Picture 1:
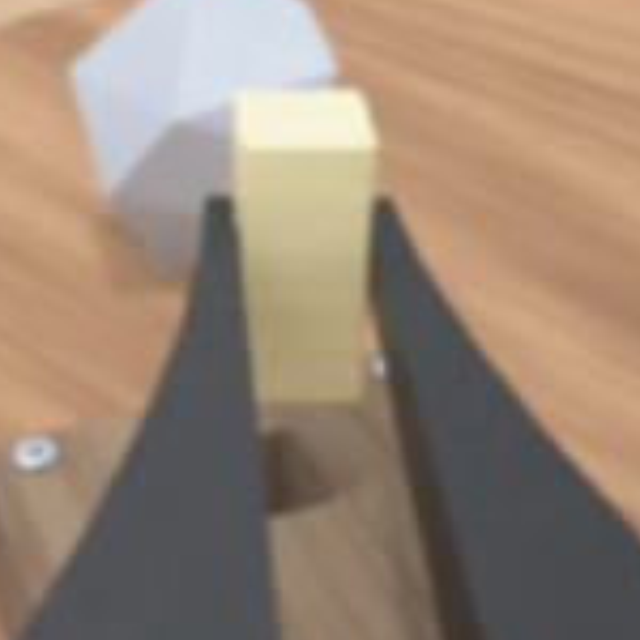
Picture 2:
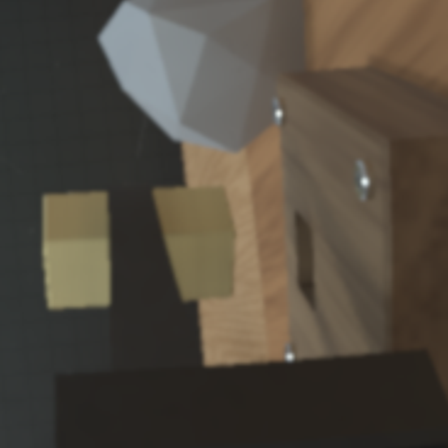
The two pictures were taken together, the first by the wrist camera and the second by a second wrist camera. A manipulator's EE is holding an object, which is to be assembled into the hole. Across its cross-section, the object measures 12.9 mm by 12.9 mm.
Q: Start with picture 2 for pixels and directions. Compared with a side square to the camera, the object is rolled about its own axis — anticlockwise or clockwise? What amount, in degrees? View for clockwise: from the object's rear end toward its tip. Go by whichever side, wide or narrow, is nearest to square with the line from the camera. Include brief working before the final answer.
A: Across its tip, its midline runs from [227, 274] to [229, 205]
Square to the camera, that would run from [230, 282] to [226, 199]
So it's rolled about 35° clockwise
Final answer: Clockwise, 35 deg
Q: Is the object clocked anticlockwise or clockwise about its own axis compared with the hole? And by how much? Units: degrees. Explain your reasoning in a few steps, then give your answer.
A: Across its tip, its midline runs from [227, 274] to [229, 205]
Matched to the hole, that would run from [229, 280] to [227, 200]
So it's rolled about 19° clockwise
Final answer: Clockwise, 19 deg
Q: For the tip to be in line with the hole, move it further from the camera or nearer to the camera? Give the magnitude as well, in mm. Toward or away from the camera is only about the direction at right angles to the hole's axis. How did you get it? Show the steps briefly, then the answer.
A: Picture 2: tip at [228, 240], hole at [304, 259]
Picture 1: tip at [293, 368], hole at [255, 477]
Let g be the gap along the axis, d the offset away from picture 2's camera, and s the offset downward in picture 2
s ≈ -4.1 mm
In picture 2 it looks 11.4 mm out along the axis: 0.98 g + 0.19 d = 11.4
In picture 1 it looks 3.9 mm across the axis (right is positive): -0.63 d - 0.77 s = 3.9
Solving: g = 11.9 mm, d = -1.2 mm
Final answer: Further, 1.2 mm
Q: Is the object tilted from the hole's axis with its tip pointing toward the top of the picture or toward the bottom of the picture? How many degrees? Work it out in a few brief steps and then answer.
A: Tip at [228, 240]
20 mm back along its center line: [98, 248]
If it were straight, that would be at [98, 253]
The difference has a component of 5.3 px toward the top of the picture
At about 6.55 px/mm, that's 5.3 / 6.55 = 0.8 mm
Its rear end leans asin(0.8 / 20) = 2° that way, so its tip points toward the bottom of the picture
Final answer: Down, 2 deg
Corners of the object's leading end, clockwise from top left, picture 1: [228, 334], [348, 335], [362, 404], [233, 403]
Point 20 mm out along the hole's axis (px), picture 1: [254, 306]
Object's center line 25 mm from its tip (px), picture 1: [302, 144]
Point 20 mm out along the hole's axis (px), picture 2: [178, 272]
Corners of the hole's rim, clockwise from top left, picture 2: [294, 207], [312, 229], [315, 314], [297, 286]
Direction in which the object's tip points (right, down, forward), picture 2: [1.00, -0.06, -0.04]
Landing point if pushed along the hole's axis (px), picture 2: [303, 233]
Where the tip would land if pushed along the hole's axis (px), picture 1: [293, 467]
